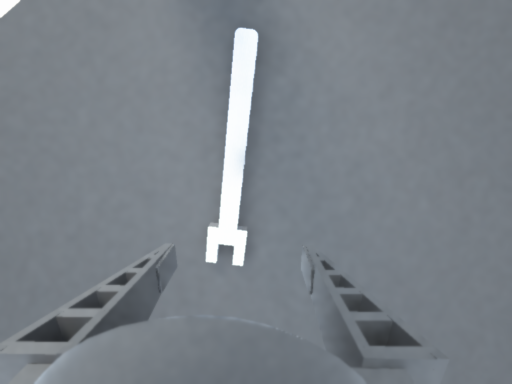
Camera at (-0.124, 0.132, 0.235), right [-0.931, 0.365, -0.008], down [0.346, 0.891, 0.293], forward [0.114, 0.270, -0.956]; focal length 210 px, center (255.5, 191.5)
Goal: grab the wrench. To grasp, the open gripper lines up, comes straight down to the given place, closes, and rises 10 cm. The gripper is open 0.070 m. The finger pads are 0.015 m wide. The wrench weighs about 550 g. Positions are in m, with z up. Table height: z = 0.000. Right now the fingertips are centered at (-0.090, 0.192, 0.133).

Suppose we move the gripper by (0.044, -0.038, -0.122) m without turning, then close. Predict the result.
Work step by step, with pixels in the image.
Open fingertips: (165, 174) and (229, 174)
Their height above the table: 0.010 m
Way in: a finger hits the wrench at (230, 181).
Answer: A finger hits the wrench on the way in.
